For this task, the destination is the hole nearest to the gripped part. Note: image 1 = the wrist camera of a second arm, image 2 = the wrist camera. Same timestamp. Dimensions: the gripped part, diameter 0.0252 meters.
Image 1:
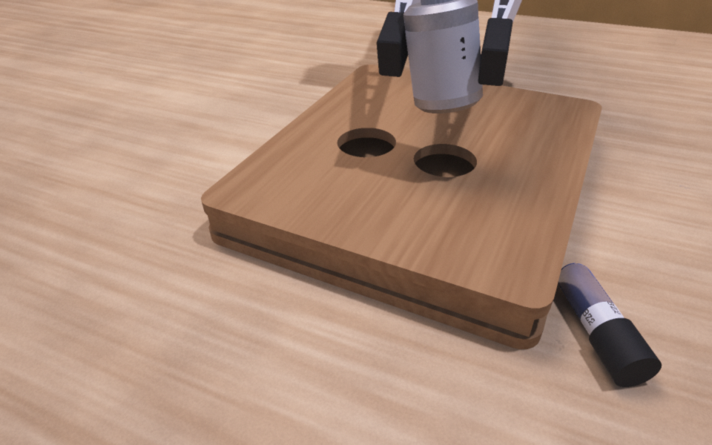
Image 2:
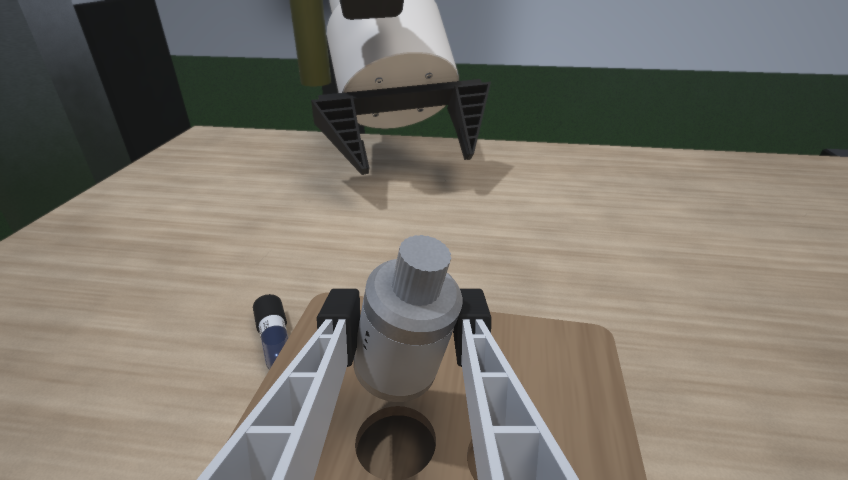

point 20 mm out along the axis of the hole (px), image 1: (449, 116)
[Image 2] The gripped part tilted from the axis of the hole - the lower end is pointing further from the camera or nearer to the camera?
further
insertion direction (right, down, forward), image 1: [0.02, 0.78, 0.63]
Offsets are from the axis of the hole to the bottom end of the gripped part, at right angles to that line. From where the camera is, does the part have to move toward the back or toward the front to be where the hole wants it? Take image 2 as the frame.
front
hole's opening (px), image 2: (395, 440)
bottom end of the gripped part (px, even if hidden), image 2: (394, 366)
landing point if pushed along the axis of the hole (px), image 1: (442, 167)
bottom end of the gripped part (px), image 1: (448, 104)
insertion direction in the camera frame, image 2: [0.00, 0.84, 0.53]
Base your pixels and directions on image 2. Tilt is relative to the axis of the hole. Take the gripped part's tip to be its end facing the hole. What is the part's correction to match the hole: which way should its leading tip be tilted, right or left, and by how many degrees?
Right, 10 degrees
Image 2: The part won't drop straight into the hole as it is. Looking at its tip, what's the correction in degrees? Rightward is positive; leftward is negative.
+10°
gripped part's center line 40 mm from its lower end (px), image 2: (419, 275)
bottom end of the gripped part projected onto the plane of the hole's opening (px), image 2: (397, 424)
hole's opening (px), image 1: (445, 159)
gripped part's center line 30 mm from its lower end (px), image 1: (441, 19)
